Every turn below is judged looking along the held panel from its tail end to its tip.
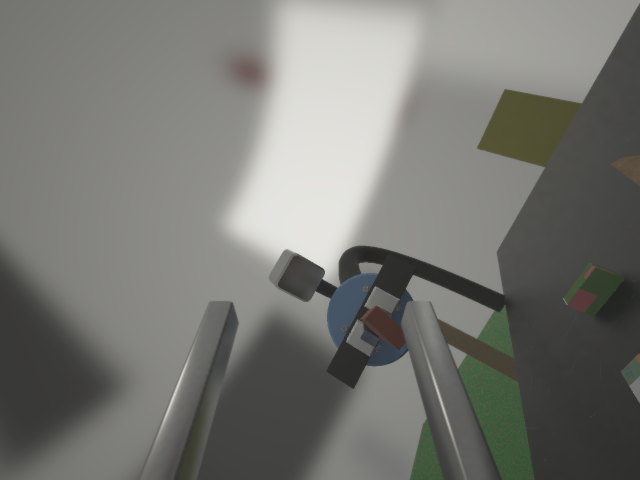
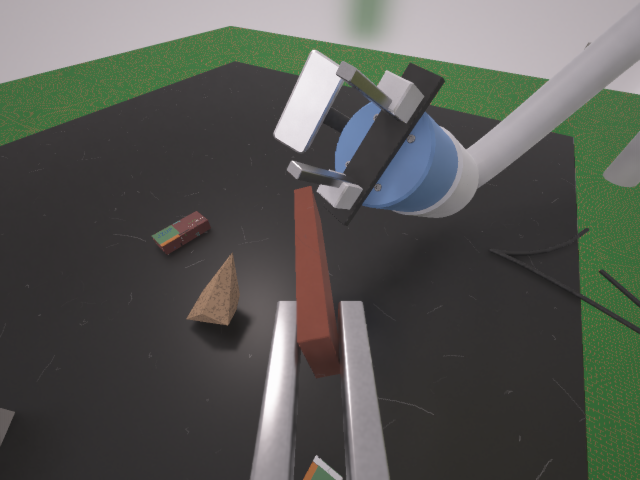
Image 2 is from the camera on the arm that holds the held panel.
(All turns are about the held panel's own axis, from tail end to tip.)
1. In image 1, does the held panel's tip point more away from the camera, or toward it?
toward
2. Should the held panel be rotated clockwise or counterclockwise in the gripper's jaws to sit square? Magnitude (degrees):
clockwise, 13°
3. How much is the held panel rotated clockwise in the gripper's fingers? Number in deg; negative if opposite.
-13
